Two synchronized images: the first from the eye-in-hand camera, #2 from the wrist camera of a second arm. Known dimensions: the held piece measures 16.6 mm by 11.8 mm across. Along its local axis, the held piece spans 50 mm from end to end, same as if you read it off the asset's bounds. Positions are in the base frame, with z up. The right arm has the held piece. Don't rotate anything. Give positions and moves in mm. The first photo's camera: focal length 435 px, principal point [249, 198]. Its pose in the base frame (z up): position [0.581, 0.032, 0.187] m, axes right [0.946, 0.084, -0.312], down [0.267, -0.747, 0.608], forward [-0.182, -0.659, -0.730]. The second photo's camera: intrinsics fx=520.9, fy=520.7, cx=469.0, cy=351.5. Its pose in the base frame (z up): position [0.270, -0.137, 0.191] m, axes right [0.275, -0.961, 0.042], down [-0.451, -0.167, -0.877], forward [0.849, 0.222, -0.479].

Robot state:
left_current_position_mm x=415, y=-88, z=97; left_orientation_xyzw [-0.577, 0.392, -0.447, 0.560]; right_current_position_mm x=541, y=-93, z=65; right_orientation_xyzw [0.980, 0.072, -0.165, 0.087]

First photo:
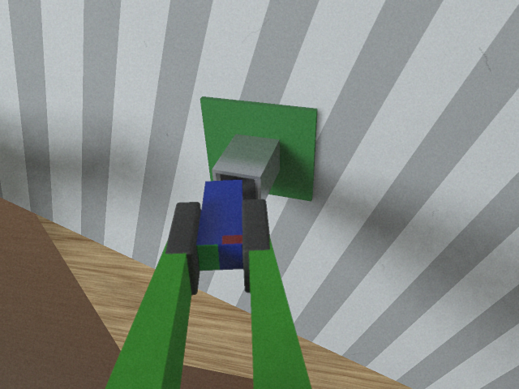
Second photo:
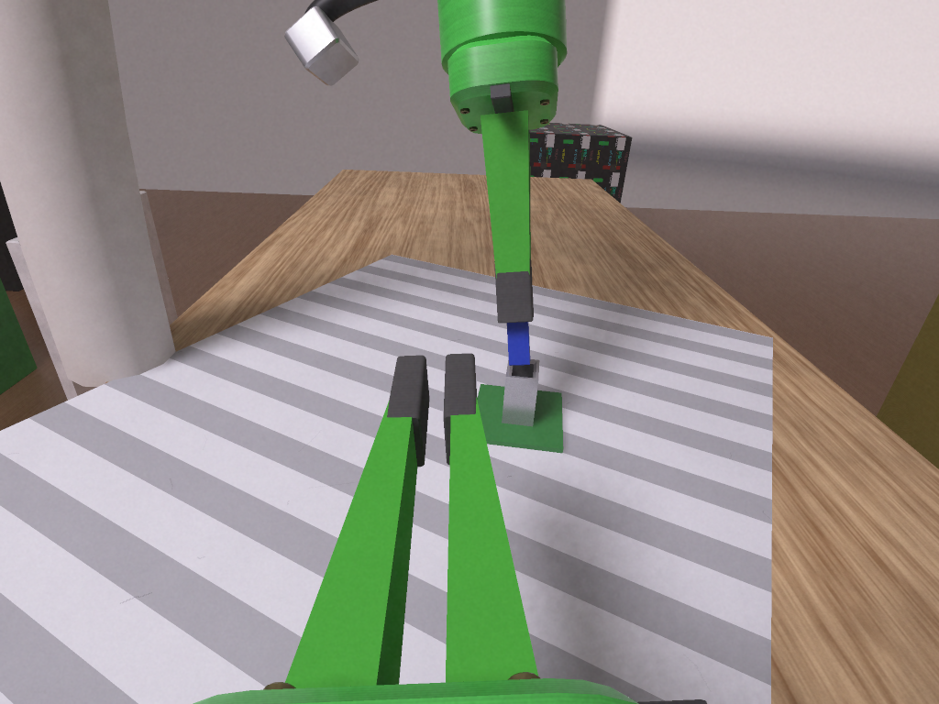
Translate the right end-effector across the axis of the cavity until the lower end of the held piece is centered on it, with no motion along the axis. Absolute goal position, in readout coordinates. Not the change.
x=545, y=-95, z=65
